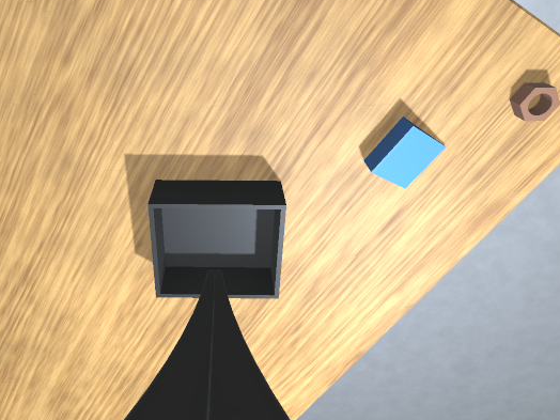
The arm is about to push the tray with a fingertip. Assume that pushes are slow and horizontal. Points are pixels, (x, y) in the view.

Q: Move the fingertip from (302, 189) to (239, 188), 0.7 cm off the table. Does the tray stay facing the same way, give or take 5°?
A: No.
